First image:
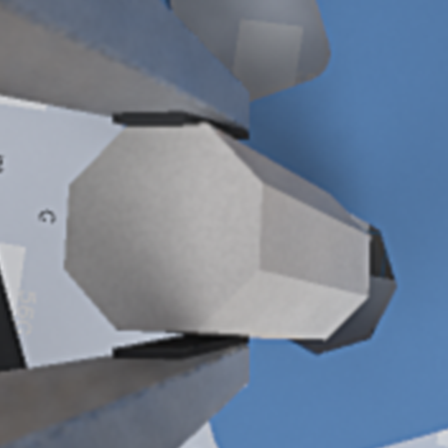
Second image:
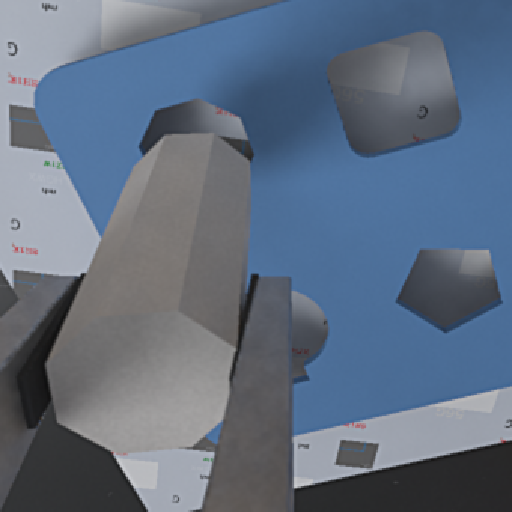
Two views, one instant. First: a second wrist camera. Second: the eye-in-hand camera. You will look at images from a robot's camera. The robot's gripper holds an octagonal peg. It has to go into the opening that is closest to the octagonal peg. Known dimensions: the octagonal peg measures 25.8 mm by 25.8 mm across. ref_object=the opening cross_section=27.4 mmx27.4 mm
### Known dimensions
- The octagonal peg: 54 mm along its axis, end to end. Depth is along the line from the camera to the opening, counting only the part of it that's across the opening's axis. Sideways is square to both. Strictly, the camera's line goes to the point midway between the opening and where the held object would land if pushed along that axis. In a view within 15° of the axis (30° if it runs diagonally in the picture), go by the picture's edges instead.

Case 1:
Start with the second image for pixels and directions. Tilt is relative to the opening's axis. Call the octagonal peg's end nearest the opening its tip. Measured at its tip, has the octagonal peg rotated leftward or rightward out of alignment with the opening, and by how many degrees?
Leftward, 5°
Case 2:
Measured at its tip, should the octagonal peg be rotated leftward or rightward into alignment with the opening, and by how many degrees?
Rightward, 5°
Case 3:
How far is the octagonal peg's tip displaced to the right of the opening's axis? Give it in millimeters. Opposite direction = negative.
2.6
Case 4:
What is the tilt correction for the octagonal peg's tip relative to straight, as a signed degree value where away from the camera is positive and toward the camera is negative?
-3°
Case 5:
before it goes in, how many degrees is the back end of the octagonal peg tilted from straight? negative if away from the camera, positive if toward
+3°
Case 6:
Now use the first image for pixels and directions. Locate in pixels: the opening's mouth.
(322, 279)
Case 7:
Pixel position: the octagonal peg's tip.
(298, 266)
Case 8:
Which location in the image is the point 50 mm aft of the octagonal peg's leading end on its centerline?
(176, 230)
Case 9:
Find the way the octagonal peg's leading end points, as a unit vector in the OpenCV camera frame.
[0.18, 0.11, 0.98]
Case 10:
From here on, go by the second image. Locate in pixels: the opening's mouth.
(196, 151)
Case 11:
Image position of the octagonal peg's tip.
(194, 184)
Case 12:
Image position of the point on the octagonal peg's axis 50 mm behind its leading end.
(152, 361)
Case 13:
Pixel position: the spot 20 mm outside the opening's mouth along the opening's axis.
(176, 194)
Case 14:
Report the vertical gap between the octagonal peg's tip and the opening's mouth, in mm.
15.4 mm
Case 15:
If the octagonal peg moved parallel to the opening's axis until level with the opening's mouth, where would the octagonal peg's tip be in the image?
(208, 151)
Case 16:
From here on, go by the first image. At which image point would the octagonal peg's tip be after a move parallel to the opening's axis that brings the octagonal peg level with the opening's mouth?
(323, 264)
